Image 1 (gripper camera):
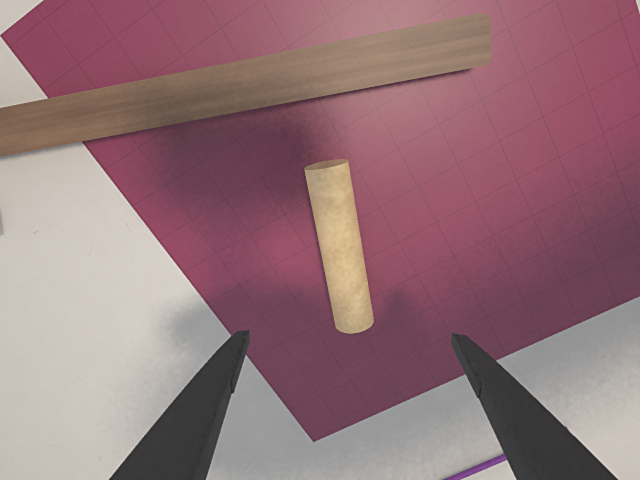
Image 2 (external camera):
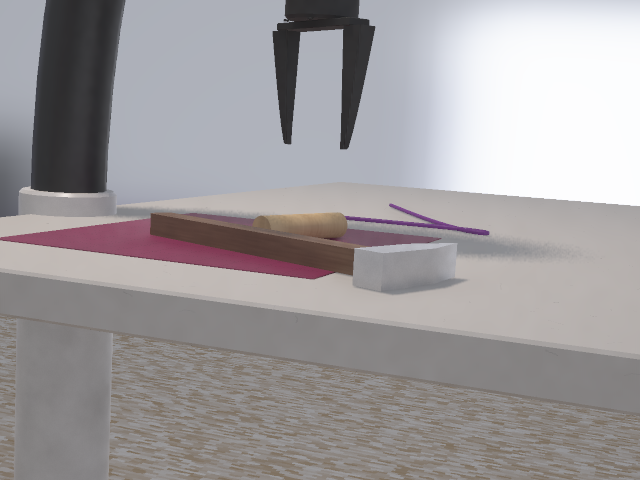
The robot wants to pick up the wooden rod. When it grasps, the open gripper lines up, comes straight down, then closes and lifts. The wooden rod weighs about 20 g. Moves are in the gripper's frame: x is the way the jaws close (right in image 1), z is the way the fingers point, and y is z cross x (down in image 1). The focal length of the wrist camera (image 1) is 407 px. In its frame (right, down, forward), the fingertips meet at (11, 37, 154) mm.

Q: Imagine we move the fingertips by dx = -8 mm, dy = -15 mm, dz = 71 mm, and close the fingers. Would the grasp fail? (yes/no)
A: no
